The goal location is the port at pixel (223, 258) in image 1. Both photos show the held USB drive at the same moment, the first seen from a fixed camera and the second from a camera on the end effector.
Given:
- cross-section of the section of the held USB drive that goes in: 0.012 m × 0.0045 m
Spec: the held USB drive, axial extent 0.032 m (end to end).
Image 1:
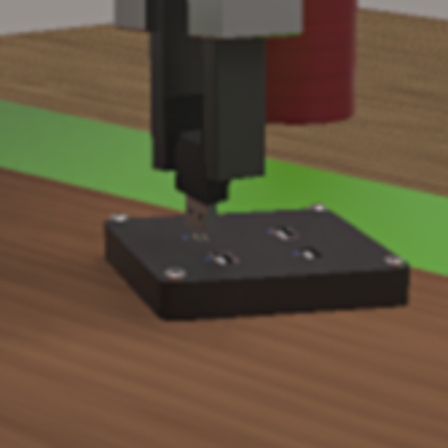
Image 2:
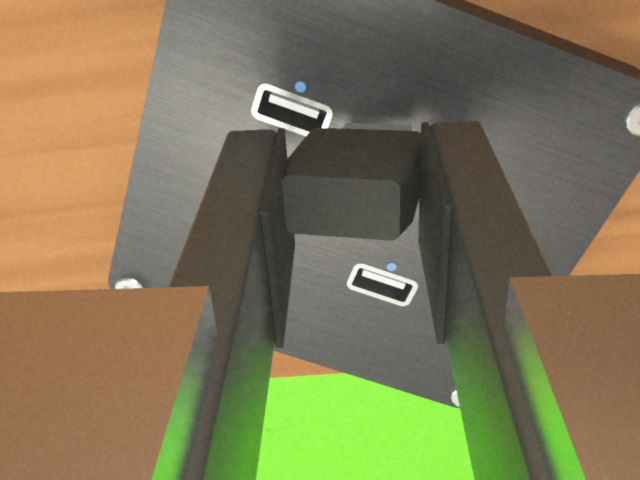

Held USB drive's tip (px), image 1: [200, 228]
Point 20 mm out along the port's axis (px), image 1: [224, 199]
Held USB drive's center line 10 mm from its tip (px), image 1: [201, 200]
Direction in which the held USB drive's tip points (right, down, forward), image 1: [-0.05, 0.89, 0.45]
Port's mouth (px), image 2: [291, 112]
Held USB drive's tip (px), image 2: [378, 135]
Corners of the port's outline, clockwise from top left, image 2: [263, 88], [327, 111], [319, 135], [256, 113]
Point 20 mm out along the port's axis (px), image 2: [277, 155]
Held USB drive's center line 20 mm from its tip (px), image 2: [357, 176]
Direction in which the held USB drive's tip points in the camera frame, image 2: [0.23, -0.45, 0.86]
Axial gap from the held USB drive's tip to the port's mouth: 7 mm
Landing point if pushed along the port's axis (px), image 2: [378, 122]
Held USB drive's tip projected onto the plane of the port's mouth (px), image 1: [199, 247]
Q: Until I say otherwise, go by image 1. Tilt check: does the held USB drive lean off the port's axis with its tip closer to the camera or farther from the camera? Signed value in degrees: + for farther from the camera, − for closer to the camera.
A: 10
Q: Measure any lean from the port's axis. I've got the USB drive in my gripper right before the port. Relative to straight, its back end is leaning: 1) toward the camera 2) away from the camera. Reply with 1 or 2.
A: 1
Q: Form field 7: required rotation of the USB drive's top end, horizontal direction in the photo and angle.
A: Left, 2°
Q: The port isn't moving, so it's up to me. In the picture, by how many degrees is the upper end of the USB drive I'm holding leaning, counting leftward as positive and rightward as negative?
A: -2°
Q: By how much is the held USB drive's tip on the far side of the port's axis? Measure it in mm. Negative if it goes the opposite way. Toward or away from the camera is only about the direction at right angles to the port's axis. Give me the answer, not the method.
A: 14
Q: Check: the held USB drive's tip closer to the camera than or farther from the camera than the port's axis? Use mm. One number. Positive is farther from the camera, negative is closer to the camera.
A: 14
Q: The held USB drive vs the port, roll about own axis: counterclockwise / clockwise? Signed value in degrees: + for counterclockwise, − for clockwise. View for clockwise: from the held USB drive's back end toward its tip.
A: 22
